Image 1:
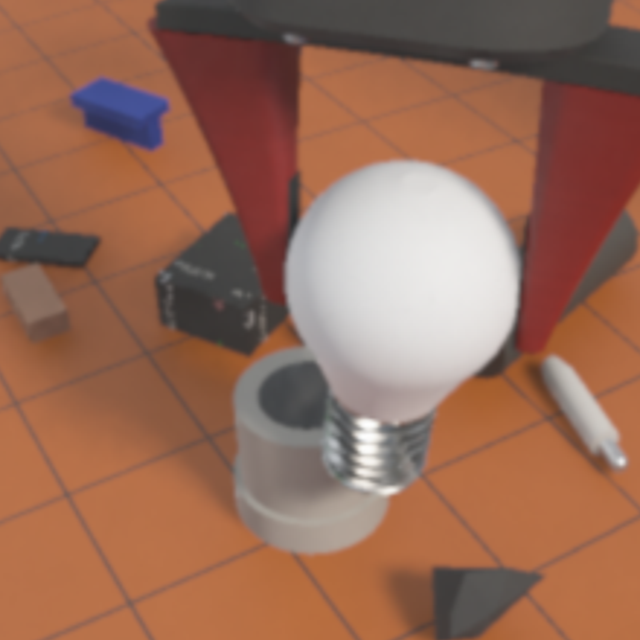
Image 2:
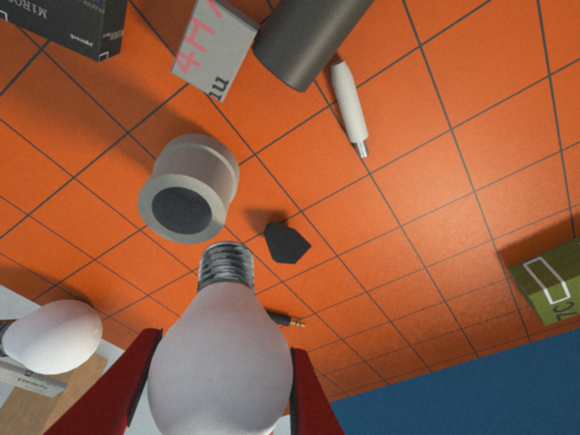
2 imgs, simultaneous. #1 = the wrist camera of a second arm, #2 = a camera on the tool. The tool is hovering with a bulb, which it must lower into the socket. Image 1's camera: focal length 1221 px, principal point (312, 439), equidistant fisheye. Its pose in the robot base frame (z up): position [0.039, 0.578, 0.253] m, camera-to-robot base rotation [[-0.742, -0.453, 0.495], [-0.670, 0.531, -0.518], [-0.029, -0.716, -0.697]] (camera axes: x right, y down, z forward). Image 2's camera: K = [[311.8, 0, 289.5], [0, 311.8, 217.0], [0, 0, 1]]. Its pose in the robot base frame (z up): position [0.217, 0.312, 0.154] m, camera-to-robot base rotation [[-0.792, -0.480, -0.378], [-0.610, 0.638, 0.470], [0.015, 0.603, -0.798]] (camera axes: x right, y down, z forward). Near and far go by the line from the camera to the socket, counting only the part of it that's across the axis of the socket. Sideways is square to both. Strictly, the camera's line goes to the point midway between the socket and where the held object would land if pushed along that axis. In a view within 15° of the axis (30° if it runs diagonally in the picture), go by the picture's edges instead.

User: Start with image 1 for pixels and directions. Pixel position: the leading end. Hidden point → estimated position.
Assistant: (372, 457)
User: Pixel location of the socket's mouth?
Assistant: (308, 394)
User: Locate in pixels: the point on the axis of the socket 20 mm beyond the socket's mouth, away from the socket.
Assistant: (305, 335)
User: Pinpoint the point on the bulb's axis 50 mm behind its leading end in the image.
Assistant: (399, 301)
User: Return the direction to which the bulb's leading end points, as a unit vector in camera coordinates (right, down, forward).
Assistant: [-0.08, 0.68, 0.73]
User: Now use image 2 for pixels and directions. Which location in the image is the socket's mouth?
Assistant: (182, 212)
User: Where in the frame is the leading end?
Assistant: (227, 258)
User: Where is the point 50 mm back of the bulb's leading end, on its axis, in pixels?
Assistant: (224, 355)
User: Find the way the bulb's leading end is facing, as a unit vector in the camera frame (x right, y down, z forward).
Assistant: [-0.13, -0.63, 0.77]
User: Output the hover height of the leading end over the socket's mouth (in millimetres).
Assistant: 3.5 mm
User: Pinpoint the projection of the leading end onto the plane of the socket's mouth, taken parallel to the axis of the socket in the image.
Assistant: (228, 253)
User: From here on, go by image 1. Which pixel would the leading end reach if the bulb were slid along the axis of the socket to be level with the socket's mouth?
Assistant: (372, 467)
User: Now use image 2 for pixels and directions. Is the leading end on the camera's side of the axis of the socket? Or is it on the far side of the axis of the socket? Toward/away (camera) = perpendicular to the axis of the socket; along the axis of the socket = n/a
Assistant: Far side
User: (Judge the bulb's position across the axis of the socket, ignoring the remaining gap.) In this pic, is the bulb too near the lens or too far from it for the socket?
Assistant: Too far
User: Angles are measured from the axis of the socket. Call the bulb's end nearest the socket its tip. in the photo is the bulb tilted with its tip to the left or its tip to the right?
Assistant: left
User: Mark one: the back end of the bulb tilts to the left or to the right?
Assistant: right
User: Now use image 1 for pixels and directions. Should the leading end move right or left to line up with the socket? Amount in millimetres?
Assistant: Left, 15.9 mm
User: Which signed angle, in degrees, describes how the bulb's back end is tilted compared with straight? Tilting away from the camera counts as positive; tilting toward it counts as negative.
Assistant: -3°
